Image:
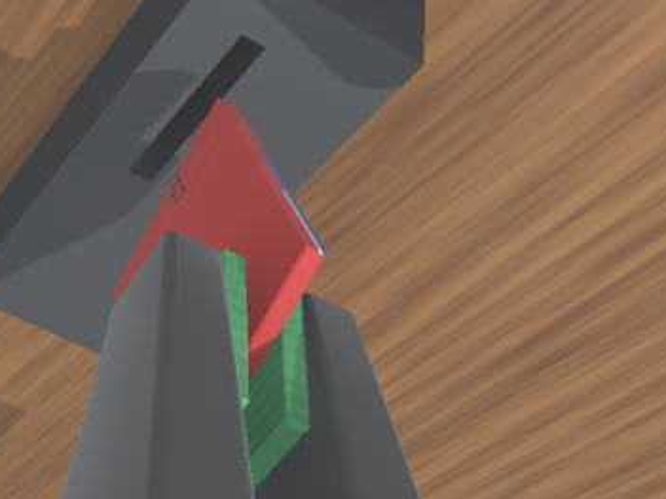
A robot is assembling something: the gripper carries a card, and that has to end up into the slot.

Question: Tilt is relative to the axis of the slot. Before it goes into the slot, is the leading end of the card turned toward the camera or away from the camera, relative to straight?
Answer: away
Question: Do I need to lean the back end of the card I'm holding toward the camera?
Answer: No.
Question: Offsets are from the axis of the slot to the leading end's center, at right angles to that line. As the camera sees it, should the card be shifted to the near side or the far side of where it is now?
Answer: the near side
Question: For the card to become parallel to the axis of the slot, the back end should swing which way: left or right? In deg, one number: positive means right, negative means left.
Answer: -16
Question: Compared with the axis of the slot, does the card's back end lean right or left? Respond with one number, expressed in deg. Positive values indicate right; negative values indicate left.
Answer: 16
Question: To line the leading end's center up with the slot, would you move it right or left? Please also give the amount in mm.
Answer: right, 0.6 mm
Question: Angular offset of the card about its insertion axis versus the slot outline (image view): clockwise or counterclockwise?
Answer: counterclockwise
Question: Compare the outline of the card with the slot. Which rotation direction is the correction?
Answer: Clockwise
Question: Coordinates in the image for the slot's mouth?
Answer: [193, 112]
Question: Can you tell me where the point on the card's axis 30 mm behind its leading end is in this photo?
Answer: [242, 353]
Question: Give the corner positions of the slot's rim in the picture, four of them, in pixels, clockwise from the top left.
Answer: [241, 34], [266, 47], [150, 182], [127, 170]
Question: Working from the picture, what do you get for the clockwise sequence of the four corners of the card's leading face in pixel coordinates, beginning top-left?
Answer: [217, 96], [234, 104], [130, 296], [113, 290]
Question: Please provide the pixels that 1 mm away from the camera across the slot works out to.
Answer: 6.7
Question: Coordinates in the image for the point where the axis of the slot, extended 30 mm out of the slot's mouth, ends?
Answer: [156, 327]
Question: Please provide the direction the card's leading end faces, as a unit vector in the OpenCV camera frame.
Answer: [-0.23, -0.50, 0.83]
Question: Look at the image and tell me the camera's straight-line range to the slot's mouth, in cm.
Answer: 15.4 cm
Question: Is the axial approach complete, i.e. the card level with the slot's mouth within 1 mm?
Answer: no
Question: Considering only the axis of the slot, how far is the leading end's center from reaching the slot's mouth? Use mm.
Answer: 12.6 mm
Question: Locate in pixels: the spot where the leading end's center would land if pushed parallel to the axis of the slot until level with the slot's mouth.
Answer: [187, 116]
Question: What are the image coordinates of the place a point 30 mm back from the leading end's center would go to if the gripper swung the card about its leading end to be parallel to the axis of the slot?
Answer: [130, 440]
